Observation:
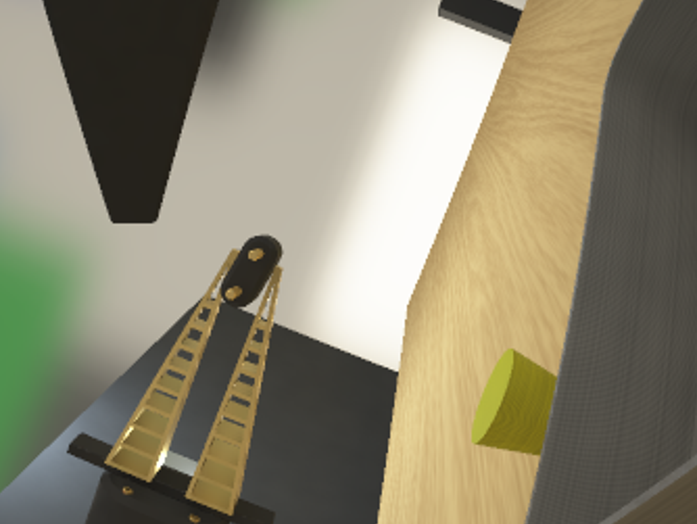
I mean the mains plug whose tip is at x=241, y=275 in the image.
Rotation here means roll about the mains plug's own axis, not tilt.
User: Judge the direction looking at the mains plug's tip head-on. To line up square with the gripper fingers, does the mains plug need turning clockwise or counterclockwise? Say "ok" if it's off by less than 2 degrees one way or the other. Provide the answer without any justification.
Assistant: counterclockwise
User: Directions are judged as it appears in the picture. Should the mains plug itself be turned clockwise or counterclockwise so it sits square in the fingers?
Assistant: counterclockwise
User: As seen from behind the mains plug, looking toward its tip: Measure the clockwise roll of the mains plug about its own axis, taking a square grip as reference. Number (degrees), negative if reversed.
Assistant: -9
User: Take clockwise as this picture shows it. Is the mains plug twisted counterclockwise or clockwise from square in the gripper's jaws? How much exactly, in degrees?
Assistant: clockwise, 9 degrees
